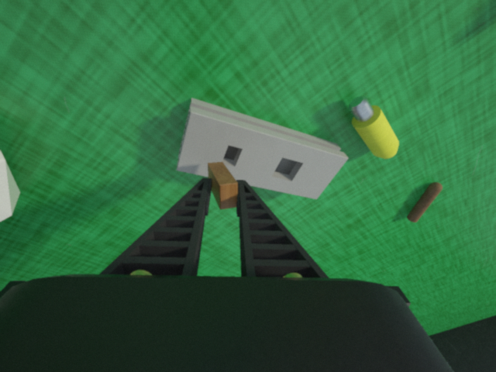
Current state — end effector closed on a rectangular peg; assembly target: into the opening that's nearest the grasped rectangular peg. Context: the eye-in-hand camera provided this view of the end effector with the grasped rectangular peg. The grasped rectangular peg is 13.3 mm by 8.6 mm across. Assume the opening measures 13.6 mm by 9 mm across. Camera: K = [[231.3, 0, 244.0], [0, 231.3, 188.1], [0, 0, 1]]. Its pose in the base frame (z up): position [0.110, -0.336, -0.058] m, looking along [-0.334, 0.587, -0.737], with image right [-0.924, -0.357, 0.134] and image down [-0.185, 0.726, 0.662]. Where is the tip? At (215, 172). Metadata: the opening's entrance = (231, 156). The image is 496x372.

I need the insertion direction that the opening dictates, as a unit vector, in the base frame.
[0.00, 0.00, -1.00]
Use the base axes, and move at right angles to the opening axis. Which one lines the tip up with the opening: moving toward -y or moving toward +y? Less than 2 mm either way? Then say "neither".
-y
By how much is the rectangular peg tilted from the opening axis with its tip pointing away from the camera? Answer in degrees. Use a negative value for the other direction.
14.6
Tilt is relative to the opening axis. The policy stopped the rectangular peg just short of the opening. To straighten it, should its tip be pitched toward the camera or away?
Its tip should be pitched toward the camera.
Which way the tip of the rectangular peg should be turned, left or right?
It should be turned to the right.
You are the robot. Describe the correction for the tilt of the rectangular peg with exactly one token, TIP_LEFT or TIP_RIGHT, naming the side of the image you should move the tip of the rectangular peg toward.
TIP_RIGHT
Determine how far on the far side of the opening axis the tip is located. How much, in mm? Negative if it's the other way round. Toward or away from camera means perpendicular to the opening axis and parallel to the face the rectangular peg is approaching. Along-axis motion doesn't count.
3.4
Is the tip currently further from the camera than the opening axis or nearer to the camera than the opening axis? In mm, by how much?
Further, 3.4 mm
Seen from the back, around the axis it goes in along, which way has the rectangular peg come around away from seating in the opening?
Counterclockwise
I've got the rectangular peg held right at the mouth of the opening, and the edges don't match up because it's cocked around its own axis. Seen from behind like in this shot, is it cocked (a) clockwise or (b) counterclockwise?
b
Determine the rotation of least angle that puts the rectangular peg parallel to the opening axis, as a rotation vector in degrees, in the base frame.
[-18, 5, 0]
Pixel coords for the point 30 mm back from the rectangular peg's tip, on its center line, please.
(228, 196)
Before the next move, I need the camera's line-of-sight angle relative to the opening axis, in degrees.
34.1 degrees
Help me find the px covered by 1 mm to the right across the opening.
1.6
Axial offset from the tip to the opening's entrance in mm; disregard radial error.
10.1 mm
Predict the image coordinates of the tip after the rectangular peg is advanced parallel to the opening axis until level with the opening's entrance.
(214, 162)
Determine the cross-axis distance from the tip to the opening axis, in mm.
11.4 mm
